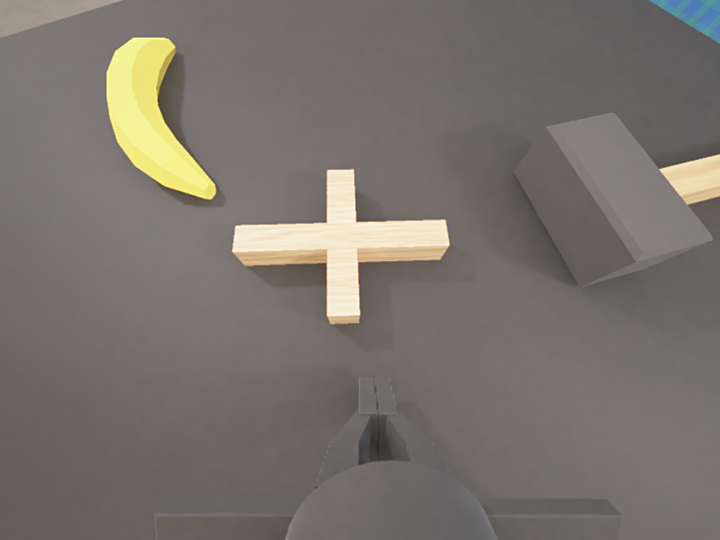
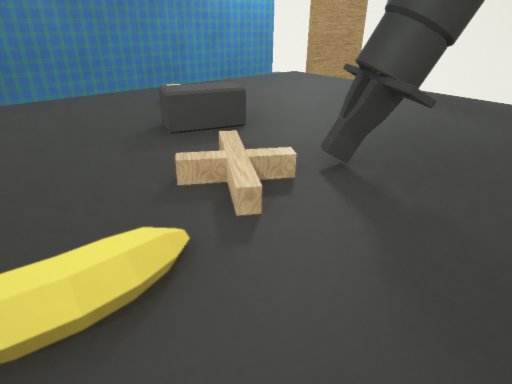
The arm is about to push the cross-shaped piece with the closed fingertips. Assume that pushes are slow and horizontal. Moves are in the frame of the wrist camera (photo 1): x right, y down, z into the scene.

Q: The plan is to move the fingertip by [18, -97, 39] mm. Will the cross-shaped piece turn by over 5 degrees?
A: Yes.

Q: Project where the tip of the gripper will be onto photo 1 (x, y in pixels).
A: [398, 225]

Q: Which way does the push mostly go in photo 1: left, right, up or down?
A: up

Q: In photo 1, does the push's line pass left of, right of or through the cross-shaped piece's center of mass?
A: Right of it
